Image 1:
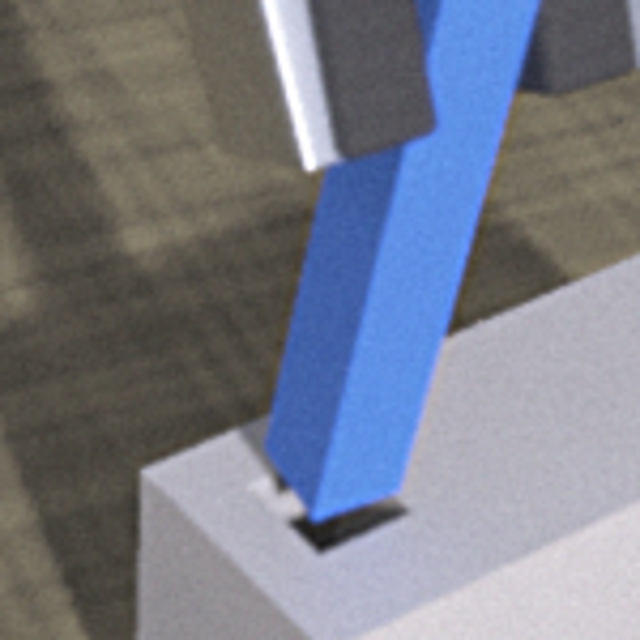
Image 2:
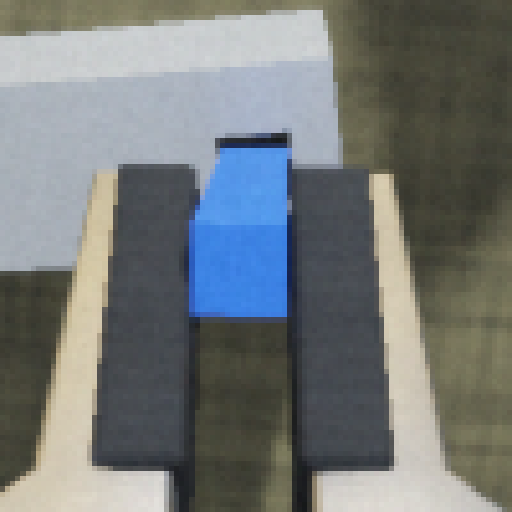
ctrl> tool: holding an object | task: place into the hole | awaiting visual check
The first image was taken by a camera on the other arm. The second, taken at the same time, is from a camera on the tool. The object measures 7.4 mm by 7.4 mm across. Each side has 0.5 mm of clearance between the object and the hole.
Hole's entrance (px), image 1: [331, 498]
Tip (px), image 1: [331, 469]
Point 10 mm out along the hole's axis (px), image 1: [340, 393]
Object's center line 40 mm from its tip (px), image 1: [435, 56]
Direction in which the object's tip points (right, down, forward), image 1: [-0.13, 0.64, 0.76]
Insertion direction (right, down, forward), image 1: [-0.04, 0.74, 0.67]
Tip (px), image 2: [255, 180]
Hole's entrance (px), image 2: [255, 171]
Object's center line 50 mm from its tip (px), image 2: [240, 262]
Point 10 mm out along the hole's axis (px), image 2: [254, 197]
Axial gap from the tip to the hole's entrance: 2.5 mm
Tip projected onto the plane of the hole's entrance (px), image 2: [255, 174]
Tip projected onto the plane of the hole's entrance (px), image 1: [329, 495]
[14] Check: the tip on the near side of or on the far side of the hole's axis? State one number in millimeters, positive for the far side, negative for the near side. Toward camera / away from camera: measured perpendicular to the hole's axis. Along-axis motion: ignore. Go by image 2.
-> 0.3
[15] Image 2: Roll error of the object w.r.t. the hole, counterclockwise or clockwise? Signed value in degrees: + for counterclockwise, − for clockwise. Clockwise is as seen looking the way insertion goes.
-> -6.2
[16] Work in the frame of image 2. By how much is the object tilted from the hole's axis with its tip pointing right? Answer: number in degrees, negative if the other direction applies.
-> 1.2
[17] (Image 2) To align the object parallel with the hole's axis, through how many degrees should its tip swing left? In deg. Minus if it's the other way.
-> 1.2
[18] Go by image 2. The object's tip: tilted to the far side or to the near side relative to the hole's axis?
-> Far side
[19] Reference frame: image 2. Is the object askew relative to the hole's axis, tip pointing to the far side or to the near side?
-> Far side
